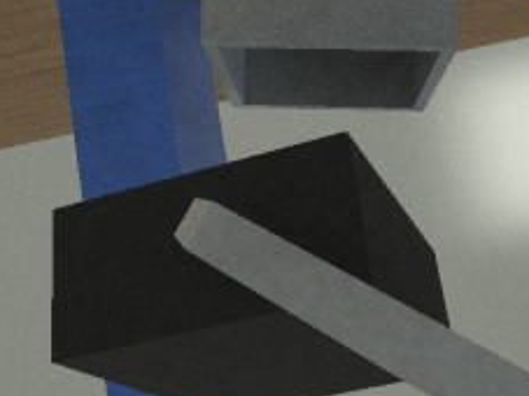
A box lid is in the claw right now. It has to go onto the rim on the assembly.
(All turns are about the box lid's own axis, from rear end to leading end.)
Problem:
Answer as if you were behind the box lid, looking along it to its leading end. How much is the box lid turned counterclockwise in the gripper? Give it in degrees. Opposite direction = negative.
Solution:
15.4
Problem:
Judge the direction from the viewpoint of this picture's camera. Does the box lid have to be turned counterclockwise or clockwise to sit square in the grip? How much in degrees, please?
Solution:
clockwise, 15.4°
